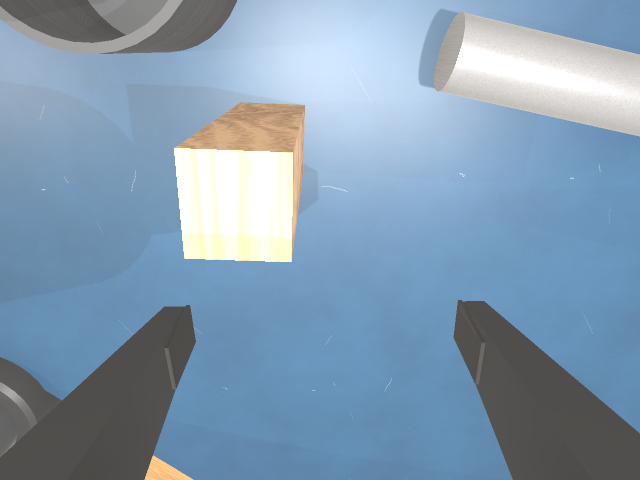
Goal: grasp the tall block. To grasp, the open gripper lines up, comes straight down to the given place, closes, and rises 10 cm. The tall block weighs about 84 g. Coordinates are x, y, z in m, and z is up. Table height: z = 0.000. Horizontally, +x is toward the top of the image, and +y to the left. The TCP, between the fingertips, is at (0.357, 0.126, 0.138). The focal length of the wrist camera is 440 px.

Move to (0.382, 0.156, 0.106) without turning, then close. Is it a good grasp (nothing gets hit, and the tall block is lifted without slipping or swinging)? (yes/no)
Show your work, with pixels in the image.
Open fingertips: (120, 200) and (346, 196)
Their height above the table: 0.106 m
Way in: clear.
The fingers overlap it by 0.011 m from their tips.
Width at the pads: 0.034 m
Once gripped, the pads press on it head-on.
Weight: about 84 g
Center of mass: (259, 162), 0.001 m horizontally from the middle of where it's gripped
The pads can hold that.
Answer: yes

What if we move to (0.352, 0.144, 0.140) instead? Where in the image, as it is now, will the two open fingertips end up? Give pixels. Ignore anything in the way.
(131, 340) and (392, 335)

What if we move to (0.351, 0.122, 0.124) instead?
(221, 314) and (455, 309)

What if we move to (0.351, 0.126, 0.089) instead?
(228, 264) and (417, 260)
